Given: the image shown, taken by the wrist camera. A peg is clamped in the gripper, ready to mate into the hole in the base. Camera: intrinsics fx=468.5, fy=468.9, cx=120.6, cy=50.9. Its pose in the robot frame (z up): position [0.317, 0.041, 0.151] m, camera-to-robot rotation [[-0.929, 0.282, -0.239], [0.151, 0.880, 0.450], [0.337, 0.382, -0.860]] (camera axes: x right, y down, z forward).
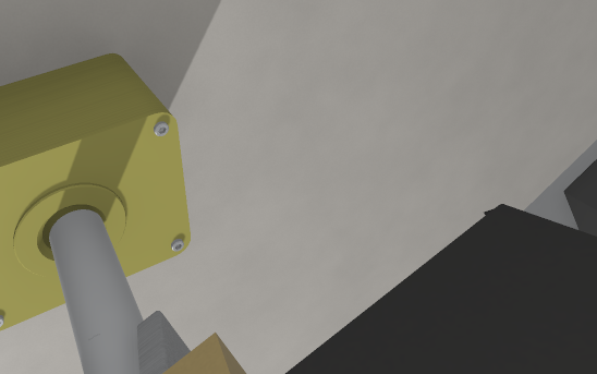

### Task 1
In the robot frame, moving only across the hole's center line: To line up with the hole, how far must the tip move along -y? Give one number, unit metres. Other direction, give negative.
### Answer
0.000
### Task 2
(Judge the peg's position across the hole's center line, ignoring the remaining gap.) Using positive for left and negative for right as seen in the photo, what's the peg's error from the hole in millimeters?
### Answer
-1 mm
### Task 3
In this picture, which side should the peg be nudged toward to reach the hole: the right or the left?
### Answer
It should be nudged toward the left.
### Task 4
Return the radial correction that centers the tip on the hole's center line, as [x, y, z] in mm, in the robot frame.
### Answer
[1.3, 0.4, 0.0]
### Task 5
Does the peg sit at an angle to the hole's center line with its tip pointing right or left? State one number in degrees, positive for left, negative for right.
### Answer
-1
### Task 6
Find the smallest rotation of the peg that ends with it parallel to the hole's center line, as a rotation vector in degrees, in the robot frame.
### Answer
[0, -1, 0]
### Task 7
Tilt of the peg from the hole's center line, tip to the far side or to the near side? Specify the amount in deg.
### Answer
0°
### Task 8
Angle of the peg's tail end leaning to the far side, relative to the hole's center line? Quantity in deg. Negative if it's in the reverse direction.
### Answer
0
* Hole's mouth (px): (72, 233)
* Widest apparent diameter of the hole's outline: 60 px
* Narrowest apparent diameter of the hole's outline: 42 px
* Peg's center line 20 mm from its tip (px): (95, 287)
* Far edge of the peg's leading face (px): (83, 250)
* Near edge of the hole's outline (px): (65, 212)
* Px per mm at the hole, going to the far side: 2.4
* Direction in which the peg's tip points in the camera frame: [-0.32, -0.39, 0.86]
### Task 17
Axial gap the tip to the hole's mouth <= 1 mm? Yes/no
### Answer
Yes
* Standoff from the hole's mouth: 0.000 m
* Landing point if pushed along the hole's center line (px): (76, 231)
